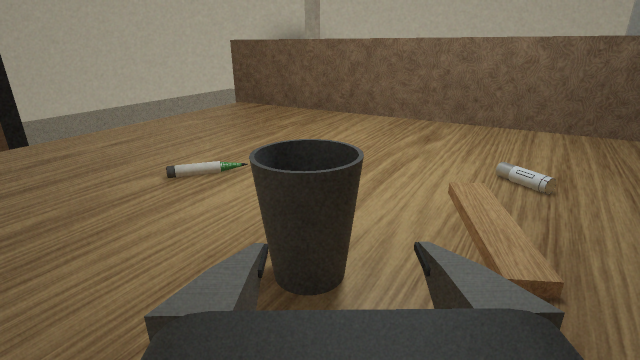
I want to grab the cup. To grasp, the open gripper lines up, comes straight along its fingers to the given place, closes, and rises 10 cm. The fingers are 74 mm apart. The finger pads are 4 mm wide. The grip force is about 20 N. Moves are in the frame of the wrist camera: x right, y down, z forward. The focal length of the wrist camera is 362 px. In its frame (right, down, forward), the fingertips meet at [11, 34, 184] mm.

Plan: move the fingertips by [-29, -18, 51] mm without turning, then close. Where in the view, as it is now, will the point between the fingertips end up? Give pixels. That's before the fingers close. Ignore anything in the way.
[292, 204]

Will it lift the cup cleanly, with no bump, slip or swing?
No.

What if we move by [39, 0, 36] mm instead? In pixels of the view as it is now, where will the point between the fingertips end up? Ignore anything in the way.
[401, 235]

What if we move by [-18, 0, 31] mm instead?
[307, 236]

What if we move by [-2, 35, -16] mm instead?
[339, 327]

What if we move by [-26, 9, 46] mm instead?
[295, 246]
